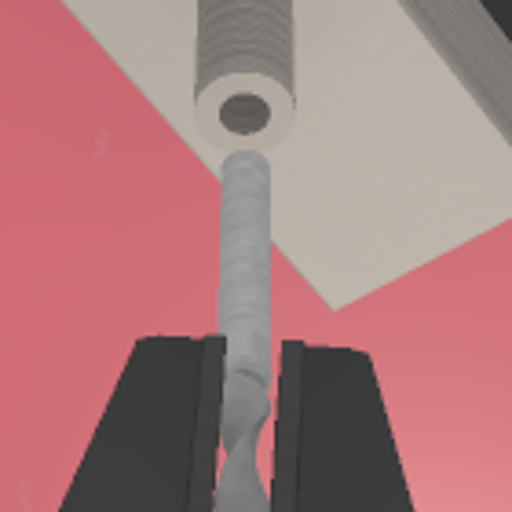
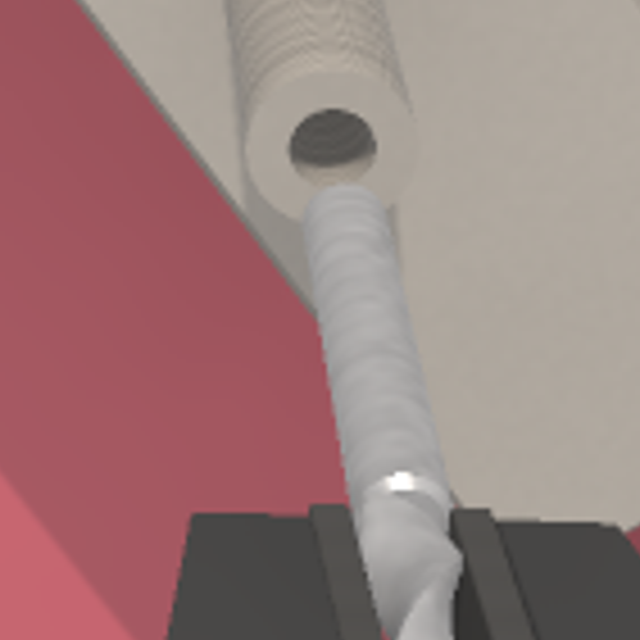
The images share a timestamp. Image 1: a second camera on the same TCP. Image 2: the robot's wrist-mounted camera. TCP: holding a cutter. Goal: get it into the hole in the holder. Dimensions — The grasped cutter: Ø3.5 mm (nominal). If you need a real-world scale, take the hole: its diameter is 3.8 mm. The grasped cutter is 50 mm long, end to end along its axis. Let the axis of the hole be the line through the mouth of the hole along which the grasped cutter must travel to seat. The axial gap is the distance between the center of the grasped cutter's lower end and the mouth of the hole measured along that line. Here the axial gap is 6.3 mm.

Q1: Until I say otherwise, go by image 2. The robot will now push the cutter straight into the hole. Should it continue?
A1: Yes. It's lined up and straight, so slide it straight in.
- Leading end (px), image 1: (245, 166)
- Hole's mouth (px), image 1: (244, 114)
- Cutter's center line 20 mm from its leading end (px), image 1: (244, 359)
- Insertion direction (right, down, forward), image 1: [-0.06, -0.52, 0.85]
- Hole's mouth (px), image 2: (332, 148)
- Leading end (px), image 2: (343, 218)
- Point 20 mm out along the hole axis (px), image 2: (380, 389)
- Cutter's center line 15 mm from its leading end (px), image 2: (382, 409)
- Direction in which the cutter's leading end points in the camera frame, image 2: [0.05, -0.30, 0.95]
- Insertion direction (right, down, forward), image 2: [0.05, -0.30, 0.95]
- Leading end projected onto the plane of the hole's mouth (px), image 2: (330, 150)
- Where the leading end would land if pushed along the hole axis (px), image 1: (246, 113)
